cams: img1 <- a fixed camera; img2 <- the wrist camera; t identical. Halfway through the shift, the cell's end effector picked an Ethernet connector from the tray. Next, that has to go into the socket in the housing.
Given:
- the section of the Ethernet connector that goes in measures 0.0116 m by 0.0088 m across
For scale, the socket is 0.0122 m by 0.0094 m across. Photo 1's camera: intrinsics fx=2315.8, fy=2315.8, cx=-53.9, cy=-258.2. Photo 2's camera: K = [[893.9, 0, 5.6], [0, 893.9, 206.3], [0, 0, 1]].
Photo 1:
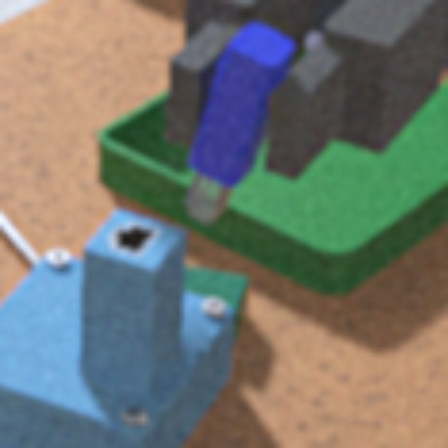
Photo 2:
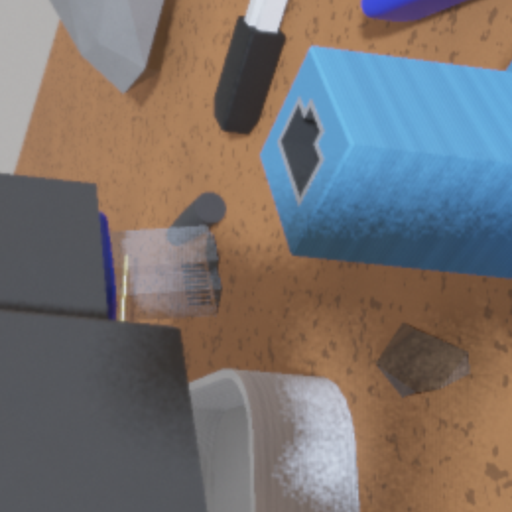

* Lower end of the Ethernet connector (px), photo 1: (207, 209)
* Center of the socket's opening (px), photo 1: (135, 239)
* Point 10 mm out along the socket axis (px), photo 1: (136, 207)
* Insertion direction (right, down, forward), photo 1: [0.00, 0.93, 0.37]
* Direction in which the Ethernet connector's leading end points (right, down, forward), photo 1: [-0.21, 0.86, 0.46]
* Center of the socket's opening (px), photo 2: (299, 150)
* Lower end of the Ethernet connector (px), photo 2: (213, 269)
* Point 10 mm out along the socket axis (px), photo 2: (232, 142)
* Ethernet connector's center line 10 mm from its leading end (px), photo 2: (145, 274)
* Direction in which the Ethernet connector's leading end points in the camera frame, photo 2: [1.00, -0.07, -0.05]
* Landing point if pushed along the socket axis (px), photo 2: (272, 276)
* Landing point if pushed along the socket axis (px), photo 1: (205, 238)
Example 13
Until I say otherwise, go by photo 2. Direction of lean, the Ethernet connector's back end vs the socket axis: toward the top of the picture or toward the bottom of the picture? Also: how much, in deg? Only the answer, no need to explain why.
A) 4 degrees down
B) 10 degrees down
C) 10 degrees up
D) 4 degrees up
B
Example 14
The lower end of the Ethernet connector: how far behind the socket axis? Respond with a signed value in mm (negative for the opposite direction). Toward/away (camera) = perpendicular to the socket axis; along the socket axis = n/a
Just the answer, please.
4.1
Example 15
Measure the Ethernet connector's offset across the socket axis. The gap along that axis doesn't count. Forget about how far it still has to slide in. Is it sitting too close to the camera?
No
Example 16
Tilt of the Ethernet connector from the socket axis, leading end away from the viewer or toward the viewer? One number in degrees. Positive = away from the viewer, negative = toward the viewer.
-9
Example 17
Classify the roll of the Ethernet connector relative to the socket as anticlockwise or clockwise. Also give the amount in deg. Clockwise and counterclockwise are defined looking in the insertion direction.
Clockwise, 4 degrees
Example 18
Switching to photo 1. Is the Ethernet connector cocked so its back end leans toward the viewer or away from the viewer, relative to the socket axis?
Toward
